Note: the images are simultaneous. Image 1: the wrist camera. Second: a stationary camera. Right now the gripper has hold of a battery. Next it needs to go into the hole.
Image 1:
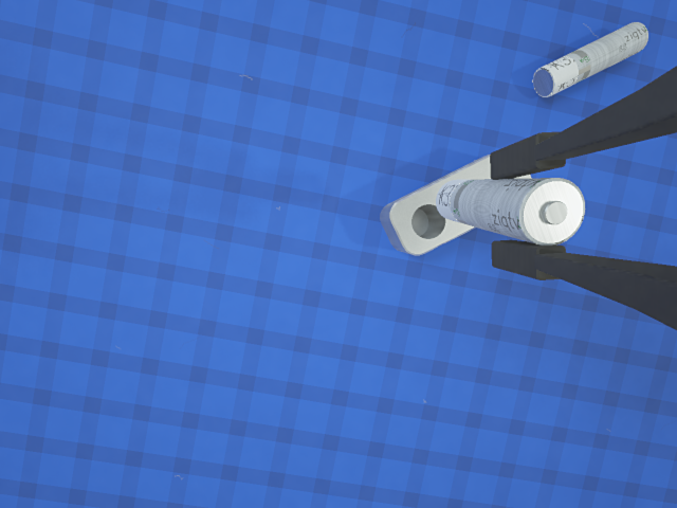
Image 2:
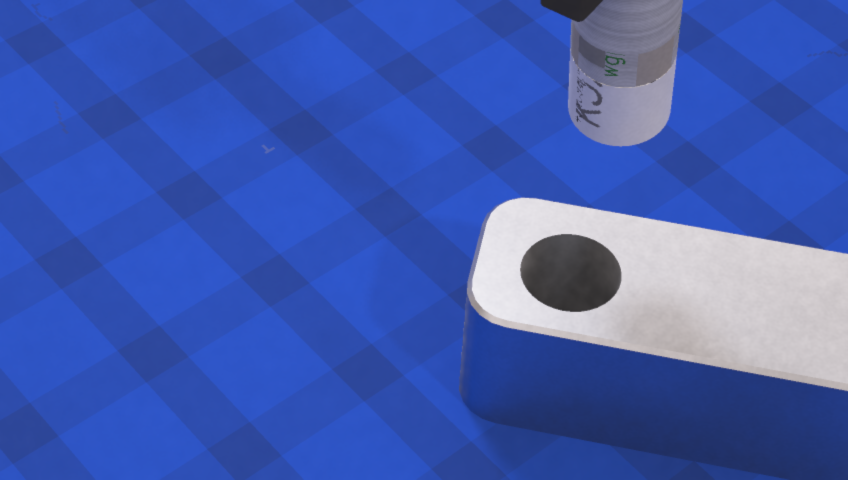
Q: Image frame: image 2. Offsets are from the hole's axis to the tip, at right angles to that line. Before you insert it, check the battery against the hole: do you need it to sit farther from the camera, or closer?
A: Closer
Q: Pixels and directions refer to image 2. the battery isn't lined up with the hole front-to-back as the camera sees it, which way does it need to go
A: forward, toward the camera
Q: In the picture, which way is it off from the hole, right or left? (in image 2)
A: right
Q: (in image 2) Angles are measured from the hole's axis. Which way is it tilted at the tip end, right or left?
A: right
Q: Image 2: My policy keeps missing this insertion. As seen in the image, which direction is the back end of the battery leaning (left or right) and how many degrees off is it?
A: Left, 3 degrees
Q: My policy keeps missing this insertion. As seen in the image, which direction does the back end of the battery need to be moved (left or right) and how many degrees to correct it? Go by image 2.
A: Right, 3 degrees
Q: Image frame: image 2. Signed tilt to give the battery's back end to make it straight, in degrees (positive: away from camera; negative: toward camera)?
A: +7°
